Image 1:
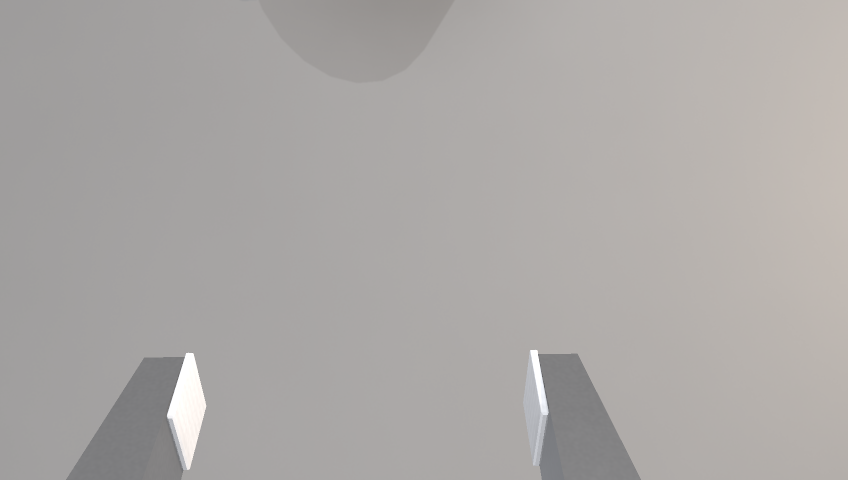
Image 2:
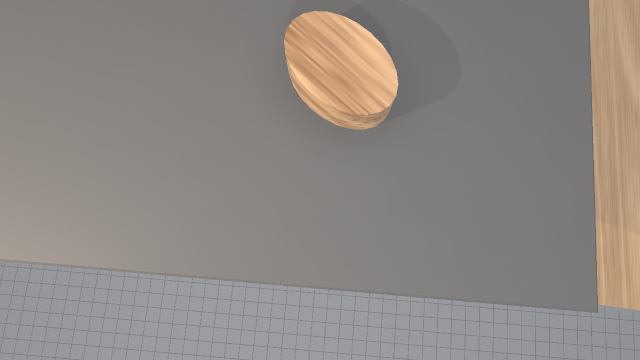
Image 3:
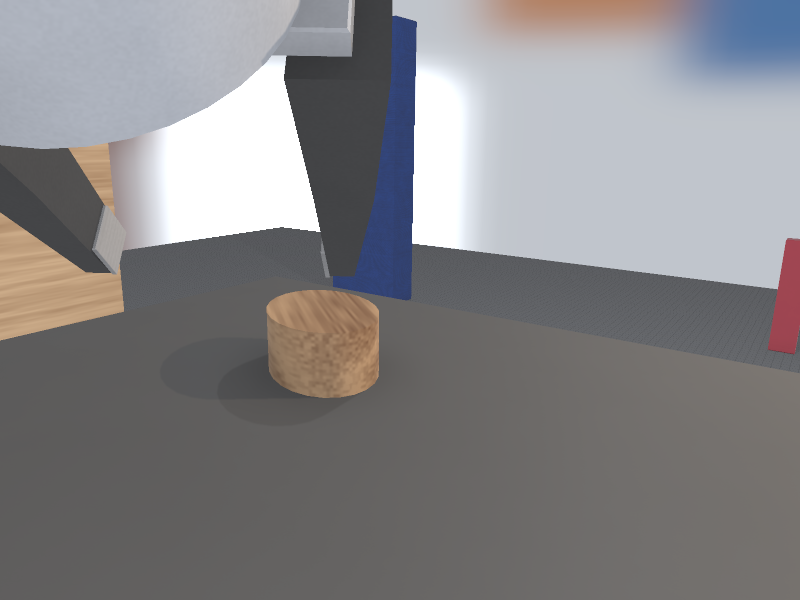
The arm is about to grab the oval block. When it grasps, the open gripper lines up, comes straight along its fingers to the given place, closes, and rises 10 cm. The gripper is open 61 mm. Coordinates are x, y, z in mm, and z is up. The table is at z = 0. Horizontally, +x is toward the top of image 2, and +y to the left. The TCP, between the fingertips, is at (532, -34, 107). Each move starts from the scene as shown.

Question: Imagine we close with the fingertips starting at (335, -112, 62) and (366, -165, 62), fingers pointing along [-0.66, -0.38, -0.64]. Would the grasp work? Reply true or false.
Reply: false

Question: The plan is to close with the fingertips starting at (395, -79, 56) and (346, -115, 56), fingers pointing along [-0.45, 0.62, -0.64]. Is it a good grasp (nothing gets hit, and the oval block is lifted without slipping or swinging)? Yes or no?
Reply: No
